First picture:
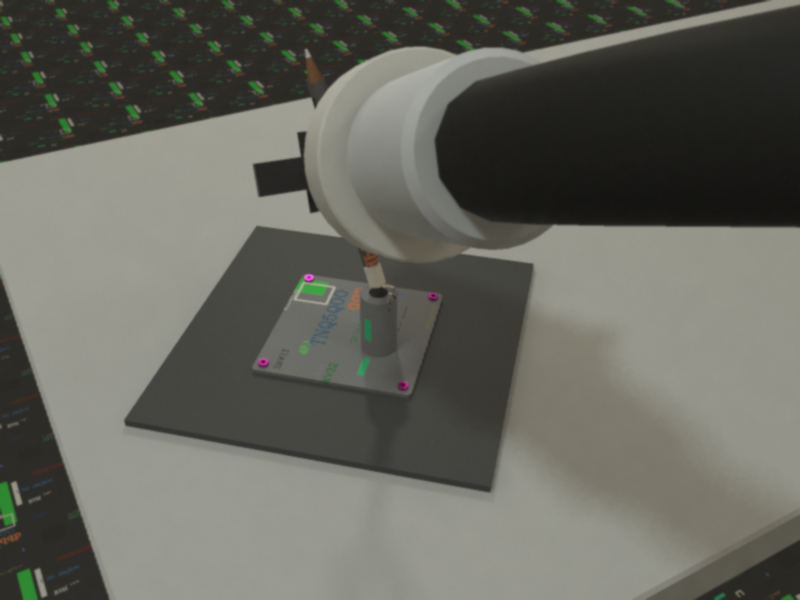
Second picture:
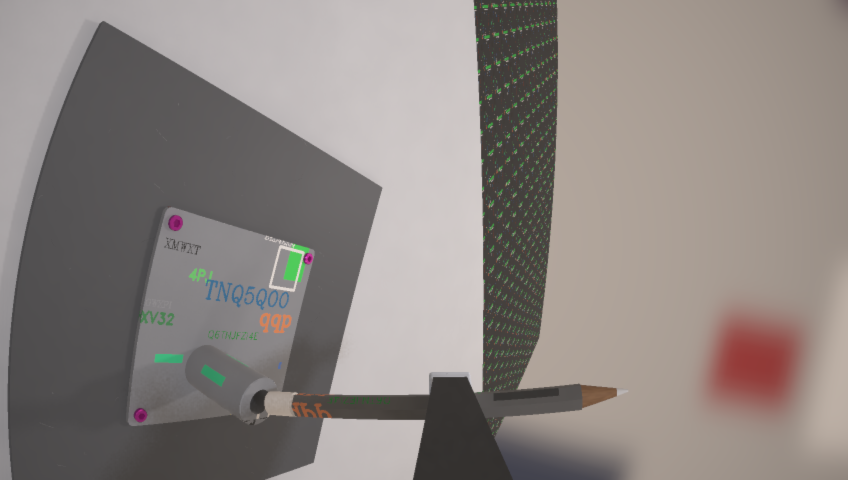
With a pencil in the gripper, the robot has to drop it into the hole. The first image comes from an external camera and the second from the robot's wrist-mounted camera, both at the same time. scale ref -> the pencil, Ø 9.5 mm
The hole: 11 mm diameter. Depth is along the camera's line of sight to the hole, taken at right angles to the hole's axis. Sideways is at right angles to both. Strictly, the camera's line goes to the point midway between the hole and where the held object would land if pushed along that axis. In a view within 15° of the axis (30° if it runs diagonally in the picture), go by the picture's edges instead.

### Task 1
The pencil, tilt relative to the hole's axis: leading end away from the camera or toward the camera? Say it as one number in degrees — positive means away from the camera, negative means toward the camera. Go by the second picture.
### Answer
-0.9

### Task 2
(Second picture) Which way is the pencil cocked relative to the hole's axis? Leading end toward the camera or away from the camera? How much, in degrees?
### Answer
Toward, 0.9°

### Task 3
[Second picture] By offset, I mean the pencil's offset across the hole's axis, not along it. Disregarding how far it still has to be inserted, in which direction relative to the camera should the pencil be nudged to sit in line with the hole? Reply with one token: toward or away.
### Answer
toward

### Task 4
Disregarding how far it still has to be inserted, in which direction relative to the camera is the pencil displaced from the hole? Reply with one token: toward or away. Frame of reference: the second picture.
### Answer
away
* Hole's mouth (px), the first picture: [378, 292]
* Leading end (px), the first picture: [378, 285]
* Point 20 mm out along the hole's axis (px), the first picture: [378, 262]
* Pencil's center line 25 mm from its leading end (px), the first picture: [365, 244]
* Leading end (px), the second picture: [269, 402]
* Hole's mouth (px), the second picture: [259, 402]
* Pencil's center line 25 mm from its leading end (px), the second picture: [324, 406]
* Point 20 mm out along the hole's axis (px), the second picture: [296, 423]
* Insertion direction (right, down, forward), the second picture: [-0.88, -0.19, 0.44]
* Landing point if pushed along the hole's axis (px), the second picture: [263, 399]
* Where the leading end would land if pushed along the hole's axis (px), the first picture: [378, 290]
